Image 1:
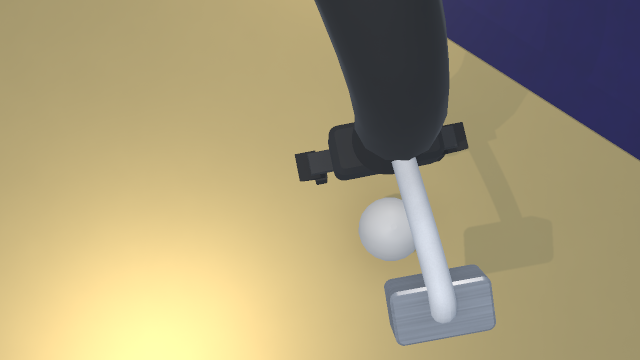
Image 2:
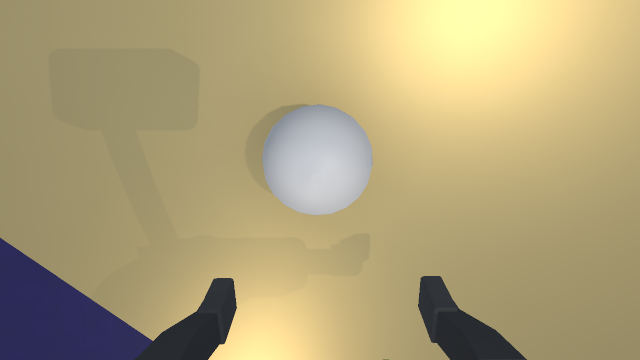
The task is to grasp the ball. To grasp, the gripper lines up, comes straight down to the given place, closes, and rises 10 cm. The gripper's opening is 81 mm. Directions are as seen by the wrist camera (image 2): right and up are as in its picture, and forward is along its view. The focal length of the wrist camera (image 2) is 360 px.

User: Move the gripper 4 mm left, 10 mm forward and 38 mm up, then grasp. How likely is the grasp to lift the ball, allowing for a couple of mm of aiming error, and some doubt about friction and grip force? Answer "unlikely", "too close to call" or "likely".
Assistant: too close to call
